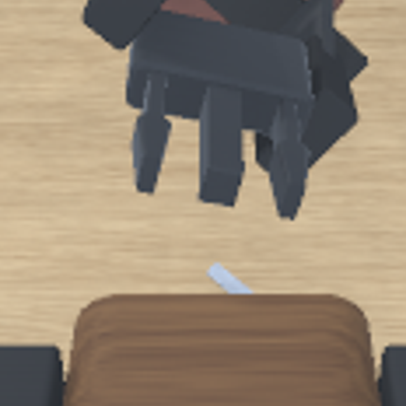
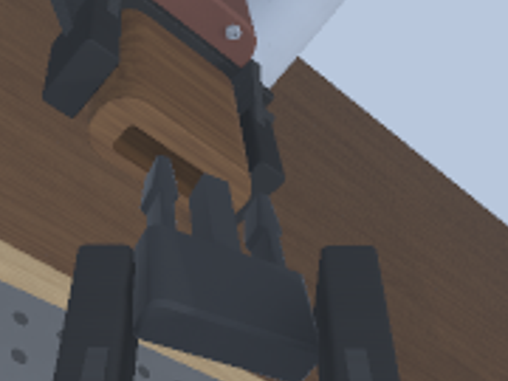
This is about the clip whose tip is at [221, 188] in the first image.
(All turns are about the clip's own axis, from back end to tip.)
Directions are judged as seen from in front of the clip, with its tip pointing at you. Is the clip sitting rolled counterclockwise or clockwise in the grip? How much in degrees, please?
Counterclockwise, 28°
